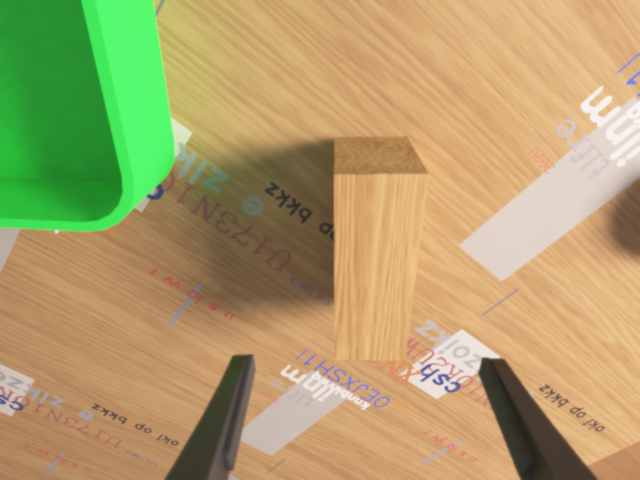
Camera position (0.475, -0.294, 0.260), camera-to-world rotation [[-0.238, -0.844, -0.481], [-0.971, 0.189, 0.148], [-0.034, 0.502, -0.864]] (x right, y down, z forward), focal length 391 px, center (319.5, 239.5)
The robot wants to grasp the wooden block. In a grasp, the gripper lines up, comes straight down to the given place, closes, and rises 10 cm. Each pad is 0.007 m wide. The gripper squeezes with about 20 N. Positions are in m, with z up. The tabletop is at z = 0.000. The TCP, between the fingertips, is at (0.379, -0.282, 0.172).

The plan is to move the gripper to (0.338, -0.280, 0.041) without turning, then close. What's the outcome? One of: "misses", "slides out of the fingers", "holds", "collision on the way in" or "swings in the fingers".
holds

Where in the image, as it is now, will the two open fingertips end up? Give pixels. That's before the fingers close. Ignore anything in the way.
(306, 252) and (414, 252)

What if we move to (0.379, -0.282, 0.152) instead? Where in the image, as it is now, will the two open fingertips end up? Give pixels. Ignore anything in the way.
(264, 319) and (461, 321)
